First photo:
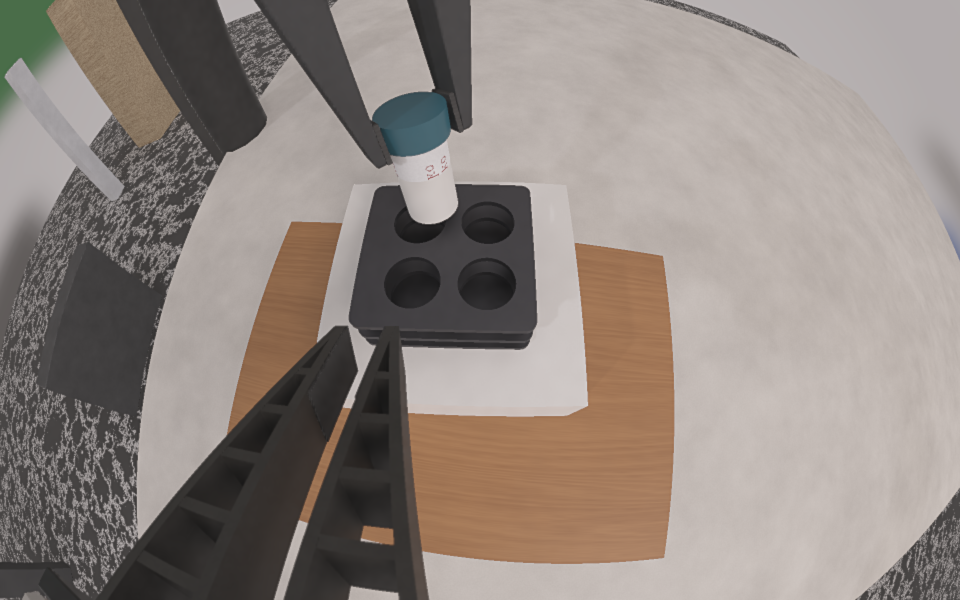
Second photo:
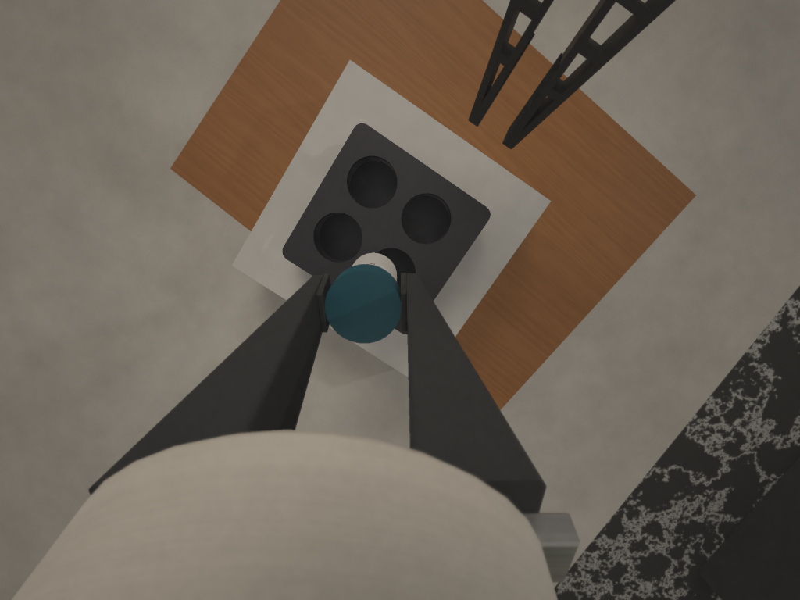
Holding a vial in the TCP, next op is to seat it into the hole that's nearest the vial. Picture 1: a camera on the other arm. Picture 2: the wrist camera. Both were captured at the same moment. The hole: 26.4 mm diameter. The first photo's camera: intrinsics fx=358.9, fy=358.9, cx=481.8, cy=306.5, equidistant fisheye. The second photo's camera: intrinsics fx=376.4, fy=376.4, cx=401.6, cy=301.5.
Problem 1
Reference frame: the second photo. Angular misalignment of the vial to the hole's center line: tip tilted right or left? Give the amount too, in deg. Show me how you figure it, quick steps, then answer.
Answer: Tip at [373, 275]
50 mm back along its center line: [364, 303]
If it were straight, that would be at [362, 288]
The difference has a component of 1.7 px right
At about 2.48 px/mm, that's 1.7 / 2.48 = 0.7 mm
Its back end leans asin(0.7 / 50) = 1° that way, so its tip points left
Answer: left, 1°

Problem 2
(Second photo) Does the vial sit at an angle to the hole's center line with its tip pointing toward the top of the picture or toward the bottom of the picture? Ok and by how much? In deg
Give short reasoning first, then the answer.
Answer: Tip at [373, 275]
50 mm back along its center line: [364, 303]
If it were straight, that would be at [362, 288]
The difference has a component of 15.1 px toward the bottom of the picture
At about 2.46 px/mm, that's 15.1 / 2.46 = 6.1 mm
Its back end leans asin(6.1 / 50) = 7° that way, so its tip points toward the top of the picture
Answer: up, 7°

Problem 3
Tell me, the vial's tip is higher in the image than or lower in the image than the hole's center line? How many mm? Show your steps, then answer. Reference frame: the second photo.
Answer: Tip at [373, 275], hole at [391, 272]
Gap along the axis ≈ 4.1 mm
Pushed straight in, it lands at [374, 274]
Its miss has a component of 2.4 px toward the bottom of the picture
Scale that way ≈ 1.84 px/mm
Offset = 2.4 / 1.84 = 1.3 mm
Answer: lower, 1.3 mm

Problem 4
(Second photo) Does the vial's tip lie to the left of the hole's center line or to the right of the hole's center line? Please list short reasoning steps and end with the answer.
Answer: Tip at [373, 275], hole at [391, 272]
Gap along the axis ≈ 4.1 mm
Pushed straight in, it lands at [374, 274]
Its miss has a component of 16.6 px left
Scale that way ≈ 1.84 px/mm
Offset = 16.6 / 1.84 = 9.0 mm
Answer: left

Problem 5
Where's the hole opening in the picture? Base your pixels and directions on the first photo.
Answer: [419, 221]

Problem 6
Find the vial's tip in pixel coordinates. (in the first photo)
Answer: [433, 206]

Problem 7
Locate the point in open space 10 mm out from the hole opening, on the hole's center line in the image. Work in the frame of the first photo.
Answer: [416, 209]

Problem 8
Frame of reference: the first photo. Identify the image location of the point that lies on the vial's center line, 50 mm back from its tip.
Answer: [412, 122]

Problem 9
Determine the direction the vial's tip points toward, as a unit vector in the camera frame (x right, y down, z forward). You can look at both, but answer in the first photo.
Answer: [0.08, 0.48, 0.88]

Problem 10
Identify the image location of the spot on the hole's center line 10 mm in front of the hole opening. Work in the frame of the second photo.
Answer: [390, 274]

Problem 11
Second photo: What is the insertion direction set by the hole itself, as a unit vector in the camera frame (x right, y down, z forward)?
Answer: [0.02, -0.17, 0.99]

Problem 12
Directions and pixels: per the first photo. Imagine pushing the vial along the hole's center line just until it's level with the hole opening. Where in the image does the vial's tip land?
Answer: [434, 211]
